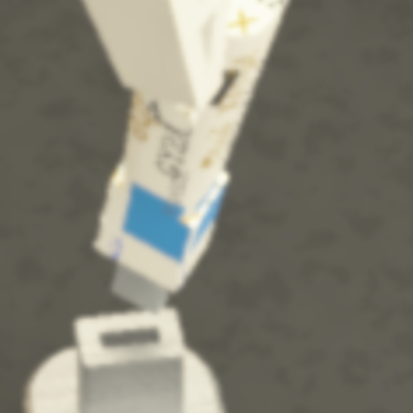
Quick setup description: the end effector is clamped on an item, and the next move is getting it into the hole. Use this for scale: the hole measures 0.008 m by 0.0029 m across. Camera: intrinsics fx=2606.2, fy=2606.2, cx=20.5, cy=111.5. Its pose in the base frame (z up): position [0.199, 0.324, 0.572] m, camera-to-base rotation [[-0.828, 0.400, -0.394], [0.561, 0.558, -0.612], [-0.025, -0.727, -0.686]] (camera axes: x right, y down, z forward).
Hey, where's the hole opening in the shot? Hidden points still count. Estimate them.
(129, 337)
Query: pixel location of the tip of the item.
(137, 298)
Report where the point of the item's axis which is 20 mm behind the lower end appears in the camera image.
(157, 222)
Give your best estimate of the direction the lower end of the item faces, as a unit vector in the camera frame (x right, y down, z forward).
[-0.09, 0.53, 0.85]
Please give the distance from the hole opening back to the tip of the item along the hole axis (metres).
0.0038
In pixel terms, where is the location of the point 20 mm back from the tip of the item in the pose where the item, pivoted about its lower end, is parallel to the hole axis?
(138, 189)
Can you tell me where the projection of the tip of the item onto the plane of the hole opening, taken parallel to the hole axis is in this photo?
(137, 318)
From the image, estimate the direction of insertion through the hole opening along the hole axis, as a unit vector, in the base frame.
[0.00, 0.00, -1.00]
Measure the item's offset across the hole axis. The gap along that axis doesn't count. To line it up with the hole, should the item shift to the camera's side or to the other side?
the camera's side
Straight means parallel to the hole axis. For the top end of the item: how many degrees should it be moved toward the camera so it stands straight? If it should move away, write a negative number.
-15°
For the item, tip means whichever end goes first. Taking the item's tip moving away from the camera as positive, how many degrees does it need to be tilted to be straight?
-15°
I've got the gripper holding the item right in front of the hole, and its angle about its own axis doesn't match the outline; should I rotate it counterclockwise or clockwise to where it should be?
Rotate it 38° counterclockwise.
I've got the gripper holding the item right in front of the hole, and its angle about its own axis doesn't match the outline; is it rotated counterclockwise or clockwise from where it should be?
It's rotated 38° clockwise from where it should be.
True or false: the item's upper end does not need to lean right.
true
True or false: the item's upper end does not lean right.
false
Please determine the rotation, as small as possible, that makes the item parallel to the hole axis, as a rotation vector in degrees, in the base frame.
[16, -3, 0]
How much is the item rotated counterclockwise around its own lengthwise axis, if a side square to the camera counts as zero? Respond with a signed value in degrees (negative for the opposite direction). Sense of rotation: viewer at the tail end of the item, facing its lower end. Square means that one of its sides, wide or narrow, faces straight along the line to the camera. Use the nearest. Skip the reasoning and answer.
-16
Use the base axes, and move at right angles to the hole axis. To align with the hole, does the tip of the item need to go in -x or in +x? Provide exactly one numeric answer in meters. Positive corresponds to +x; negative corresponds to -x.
0.0027
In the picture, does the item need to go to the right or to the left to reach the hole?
It needs to go to the left.
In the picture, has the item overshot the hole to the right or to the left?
It has overshot to the right.
